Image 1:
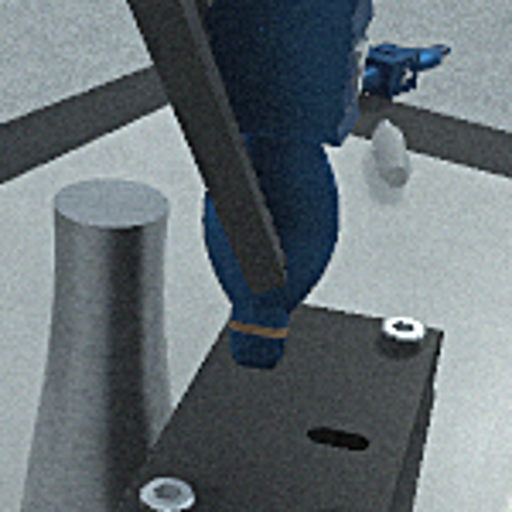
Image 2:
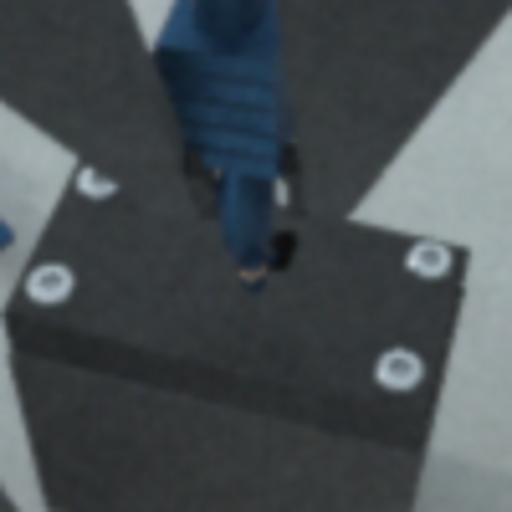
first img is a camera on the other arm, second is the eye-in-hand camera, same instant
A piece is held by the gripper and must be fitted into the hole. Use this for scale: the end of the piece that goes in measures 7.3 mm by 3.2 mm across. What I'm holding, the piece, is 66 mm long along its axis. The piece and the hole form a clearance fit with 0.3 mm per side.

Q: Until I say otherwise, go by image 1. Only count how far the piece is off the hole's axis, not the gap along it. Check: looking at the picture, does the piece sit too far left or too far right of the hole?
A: Too far left

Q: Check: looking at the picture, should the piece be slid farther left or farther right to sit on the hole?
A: Farther right

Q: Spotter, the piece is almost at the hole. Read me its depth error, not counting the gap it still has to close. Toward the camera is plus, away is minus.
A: -2.1 mm

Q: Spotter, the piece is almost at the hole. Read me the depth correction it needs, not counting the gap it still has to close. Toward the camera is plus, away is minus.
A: +2.1 mm

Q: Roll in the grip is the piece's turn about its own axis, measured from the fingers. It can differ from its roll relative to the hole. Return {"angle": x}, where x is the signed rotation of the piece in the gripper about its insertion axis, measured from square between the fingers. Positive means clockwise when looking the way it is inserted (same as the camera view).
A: {"angle": 13}
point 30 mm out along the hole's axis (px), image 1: (371, 220)
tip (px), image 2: (257, 279)

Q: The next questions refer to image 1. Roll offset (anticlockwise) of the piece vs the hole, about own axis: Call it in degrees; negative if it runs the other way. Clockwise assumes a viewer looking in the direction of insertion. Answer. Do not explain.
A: 1
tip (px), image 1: (254, 364)
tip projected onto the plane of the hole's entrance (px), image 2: (257, 313)
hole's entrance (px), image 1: (338, 438)
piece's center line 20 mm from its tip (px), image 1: (270, 212)
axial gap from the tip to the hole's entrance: 8.2 mm

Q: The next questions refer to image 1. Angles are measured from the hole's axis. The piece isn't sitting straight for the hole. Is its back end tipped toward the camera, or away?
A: Away
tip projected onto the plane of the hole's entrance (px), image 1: (249, 418)
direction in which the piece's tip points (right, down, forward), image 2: [0.00, 0.59, 0.81]
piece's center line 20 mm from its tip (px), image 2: (248, 181)
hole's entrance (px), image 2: (281, 250)
